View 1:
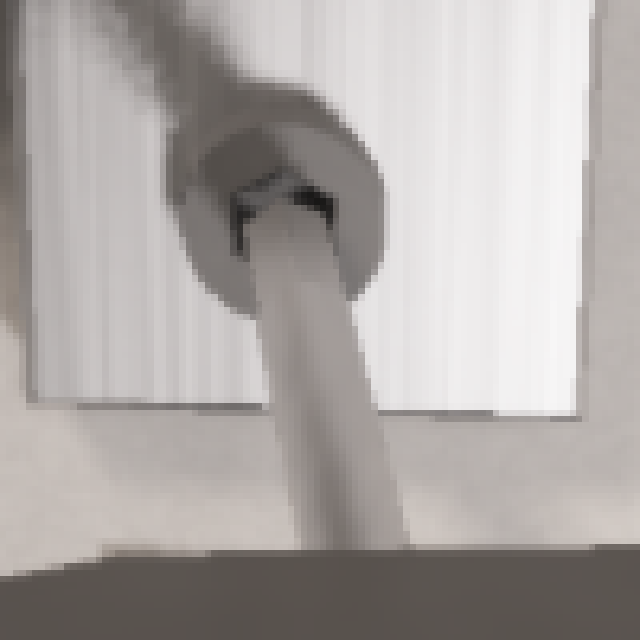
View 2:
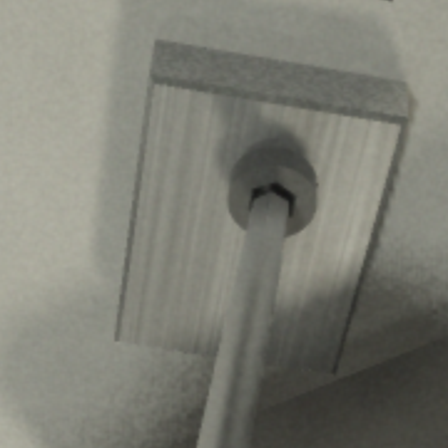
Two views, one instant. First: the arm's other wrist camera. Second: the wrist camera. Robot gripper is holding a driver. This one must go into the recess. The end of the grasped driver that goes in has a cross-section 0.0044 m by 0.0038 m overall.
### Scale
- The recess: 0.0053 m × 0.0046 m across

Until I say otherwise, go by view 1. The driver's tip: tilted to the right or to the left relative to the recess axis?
left
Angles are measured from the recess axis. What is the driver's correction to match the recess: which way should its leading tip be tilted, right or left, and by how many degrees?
Right, 5 degrees
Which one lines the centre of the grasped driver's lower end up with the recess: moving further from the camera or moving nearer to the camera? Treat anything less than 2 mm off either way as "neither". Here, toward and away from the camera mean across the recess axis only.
neither
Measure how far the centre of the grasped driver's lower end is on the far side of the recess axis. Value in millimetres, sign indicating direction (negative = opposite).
0.2
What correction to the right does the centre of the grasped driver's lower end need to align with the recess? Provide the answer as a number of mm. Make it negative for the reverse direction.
-0.1
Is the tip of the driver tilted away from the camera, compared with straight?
No
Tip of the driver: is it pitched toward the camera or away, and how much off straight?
Toward, 5°
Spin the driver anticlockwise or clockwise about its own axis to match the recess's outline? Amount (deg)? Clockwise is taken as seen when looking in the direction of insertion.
9° clockwise
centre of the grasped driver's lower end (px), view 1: (286, 239)
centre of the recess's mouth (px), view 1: (284, 226)
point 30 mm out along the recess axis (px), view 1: (282, 453)
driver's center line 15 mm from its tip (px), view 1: (316, 376)
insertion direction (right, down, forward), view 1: [-0.14, -0.49, 0.86]
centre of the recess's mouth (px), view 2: (272, 203)
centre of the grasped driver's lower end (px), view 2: (271, 208)
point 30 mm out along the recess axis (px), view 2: (263, 390)
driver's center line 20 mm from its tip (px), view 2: (250, 310)
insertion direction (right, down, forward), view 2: [0.03, -0.70, 0.71]
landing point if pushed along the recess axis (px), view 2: (271, 201)
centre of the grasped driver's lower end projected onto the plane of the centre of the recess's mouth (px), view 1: (286, 231)
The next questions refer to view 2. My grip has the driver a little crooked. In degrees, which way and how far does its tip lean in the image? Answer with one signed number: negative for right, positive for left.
-4°
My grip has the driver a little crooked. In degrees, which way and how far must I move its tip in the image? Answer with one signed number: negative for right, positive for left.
4°
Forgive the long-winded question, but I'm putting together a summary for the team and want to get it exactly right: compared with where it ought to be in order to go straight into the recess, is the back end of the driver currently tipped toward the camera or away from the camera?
Toward
